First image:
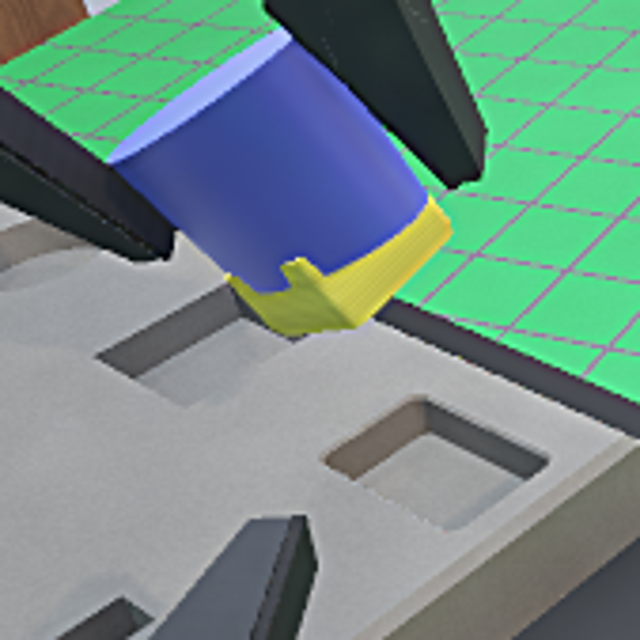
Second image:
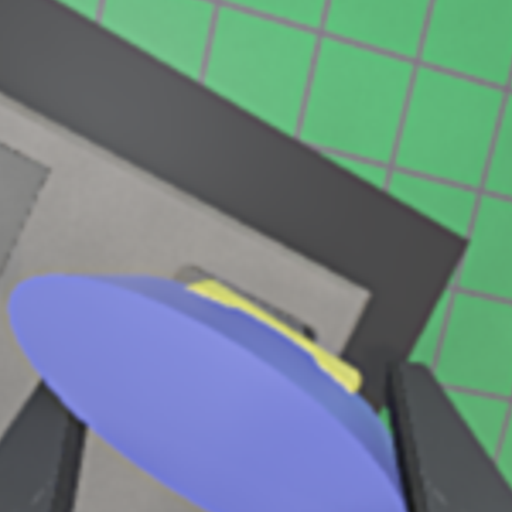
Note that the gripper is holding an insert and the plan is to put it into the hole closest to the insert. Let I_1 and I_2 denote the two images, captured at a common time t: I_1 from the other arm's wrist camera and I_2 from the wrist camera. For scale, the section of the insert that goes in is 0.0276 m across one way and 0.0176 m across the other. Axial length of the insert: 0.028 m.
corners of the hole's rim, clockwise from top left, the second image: (183, 263), (319, 333), (274, 420), (138, 356)
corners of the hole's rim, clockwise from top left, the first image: (316, 457), (416, 392), (553, 458), (452, 532)
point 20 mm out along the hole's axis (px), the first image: (395, 329)
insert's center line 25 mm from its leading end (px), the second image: (209, 413)
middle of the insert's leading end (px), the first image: (364, 285)
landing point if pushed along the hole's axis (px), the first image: (417, 457)
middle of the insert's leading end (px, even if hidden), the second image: (256, 372)

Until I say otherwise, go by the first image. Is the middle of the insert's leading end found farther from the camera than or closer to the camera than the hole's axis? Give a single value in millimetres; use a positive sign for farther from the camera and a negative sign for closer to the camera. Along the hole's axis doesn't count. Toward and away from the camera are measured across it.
1.2
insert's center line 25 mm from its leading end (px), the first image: (214, 114)

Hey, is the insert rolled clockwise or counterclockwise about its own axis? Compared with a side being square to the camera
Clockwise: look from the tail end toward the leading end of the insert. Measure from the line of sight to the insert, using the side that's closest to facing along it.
counterclockwise

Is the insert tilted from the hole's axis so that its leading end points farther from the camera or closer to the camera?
closer

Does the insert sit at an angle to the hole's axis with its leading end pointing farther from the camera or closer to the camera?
closer

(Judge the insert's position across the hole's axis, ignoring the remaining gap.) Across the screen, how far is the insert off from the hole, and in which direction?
2.0 mm to the left
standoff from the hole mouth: 26.1 mm
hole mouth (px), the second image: (230, 344)
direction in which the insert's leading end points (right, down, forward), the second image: [0.25, -0.24, 0.94]

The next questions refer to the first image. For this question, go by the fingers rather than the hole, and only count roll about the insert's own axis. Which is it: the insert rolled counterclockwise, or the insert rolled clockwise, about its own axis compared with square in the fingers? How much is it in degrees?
clockwise, 30 degrees
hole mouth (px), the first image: (433, 458)

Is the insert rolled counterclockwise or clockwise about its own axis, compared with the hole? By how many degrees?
clockwise, 3 degrees
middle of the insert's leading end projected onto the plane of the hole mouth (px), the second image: (218, 345)

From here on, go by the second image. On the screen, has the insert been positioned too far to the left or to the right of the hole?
It has been positioned too far to the left.

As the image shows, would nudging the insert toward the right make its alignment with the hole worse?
No
